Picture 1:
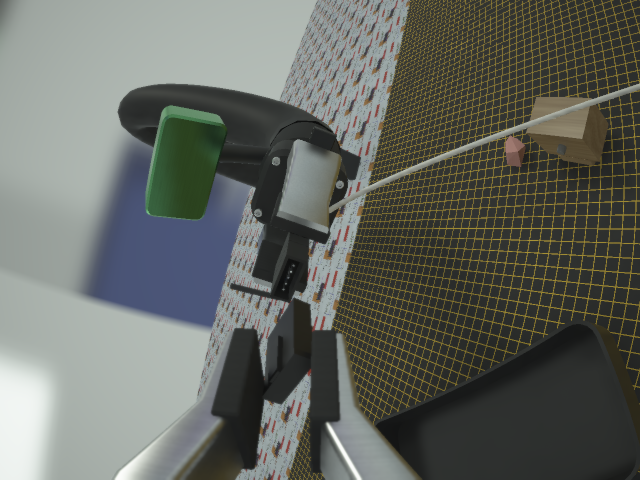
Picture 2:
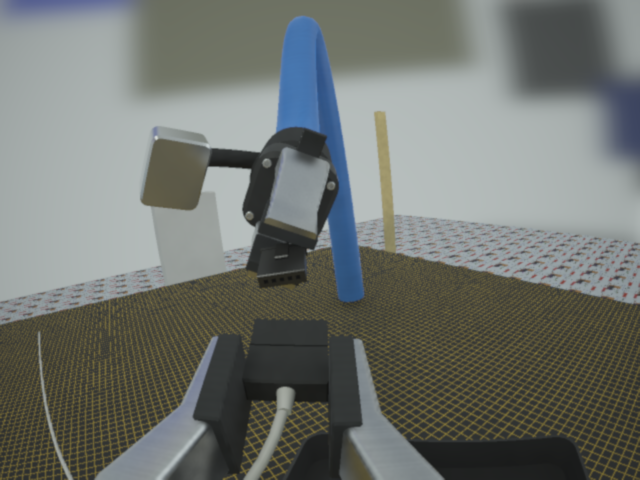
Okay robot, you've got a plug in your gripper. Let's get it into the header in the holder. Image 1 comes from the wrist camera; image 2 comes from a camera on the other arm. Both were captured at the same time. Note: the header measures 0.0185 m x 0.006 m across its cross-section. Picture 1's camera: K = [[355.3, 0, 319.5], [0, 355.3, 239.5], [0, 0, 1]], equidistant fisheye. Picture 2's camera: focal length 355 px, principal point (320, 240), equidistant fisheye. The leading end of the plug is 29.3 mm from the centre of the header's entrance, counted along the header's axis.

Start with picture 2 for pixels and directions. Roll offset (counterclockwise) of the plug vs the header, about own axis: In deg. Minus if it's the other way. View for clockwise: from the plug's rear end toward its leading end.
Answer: -8

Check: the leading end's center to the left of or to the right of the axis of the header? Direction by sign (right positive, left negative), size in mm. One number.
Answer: -5

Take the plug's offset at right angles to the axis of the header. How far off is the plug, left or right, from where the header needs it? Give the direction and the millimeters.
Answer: 5 mm left

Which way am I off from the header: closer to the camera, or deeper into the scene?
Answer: Deeper into the scene.

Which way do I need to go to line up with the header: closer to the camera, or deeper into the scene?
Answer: Closer to the camera.

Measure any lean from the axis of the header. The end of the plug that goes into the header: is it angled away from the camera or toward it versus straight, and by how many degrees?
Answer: Toward the camera, 3°

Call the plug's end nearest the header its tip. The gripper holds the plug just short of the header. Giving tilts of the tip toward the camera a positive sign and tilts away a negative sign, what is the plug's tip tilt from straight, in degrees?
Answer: +3°

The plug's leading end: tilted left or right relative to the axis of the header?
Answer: right

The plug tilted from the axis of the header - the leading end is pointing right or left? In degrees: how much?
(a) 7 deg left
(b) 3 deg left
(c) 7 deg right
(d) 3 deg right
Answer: d

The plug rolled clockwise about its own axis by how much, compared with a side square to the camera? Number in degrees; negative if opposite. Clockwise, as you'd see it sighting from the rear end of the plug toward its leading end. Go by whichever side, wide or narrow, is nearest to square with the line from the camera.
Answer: 15

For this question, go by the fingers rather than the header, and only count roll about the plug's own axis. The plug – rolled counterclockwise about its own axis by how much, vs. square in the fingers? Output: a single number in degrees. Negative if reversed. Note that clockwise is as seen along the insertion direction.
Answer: -29
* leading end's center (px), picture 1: (288, 321)
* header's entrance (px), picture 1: (288, 280)
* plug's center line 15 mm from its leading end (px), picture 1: (287, 356)
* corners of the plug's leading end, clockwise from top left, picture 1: (293, 296), (310, 303), (283, 343), (267, 337)
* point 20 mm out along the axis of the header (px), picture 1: (283, 314)
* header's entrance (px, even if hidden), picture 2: (291, 330)
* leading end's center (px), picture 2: (281, 279)
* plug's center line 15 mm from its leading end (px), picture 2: (283, 261)
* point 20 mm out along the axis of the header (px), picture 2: (295, 292)
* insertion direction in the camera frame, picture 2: [0.00, 0.44, -0.90]
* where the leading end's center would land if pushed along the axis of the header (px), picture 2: (273, 331)
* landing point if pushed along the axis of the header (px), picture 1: (294, 268)
